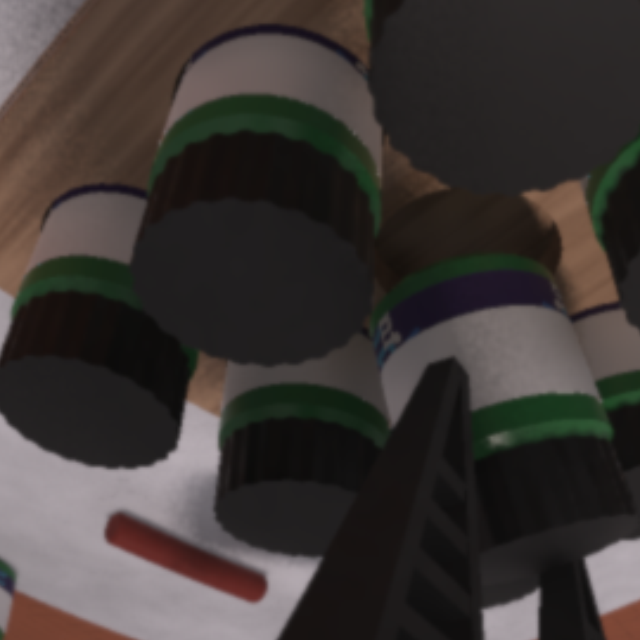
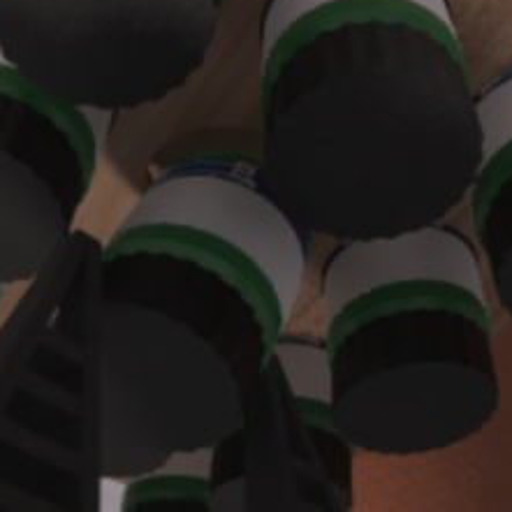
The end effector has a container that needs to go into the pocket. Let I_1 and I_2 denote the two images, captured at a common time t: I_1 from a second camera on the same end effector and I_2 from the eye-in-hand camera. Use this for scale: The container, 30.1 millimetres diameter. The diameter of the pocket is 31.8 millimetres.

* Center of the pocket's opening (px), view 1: (467, 258)
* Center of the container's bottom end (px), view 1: (460, 299)
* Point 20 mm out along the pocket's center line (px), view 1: (478, 351)
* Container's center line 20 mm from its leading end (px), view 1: (494, 410)
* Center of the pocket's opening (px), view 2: (226, 195)
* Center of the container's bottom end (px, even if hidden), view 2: (231, 220)
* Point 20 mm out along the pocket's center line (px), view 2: (218, 271)
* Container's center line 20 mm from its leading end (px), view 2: (194, 286)
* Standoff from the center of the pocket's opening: 8.4 mm
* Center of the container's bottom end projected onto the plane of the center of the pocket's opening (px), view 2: (234, 190)
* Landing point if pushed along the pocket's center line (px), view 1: (456, 262)
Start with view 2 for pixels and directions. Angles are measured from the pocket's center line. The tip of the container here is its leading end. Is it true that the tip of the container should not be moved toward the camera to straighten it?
No
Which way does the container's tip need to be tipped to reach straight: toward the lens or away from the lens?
Toward the lens, by 7°.
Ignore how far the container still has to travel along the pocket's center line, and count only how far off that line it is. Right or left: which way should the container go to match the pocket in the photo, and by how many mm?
Left, 1.4 mm
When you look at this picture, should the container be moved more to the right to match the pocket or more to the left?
left
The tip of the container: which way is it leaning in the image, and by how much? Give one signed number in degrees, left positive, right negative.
-14°
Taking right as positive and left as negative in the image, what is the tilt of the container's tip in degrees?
14°
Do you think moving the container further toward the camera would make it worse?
Yes
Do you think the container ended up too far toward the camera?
Yes
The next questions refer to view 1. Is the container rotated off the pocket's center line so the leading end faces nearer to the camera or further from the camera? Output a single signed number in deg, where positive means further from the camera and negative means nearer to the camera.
-12
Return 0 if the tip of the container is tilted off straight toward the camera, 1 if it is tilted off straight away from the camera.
0
